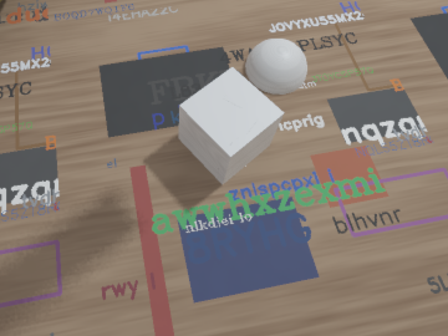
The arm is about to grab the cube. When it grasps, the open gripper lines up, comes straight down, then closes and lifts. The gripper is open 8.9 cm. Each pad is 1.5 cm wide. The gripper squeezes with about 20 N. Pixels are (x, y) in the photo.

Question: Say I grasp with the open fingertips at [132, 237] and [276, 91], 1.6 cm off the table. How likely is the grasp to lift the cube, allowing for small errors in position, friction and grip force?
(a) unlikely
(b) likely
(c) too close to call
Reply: b
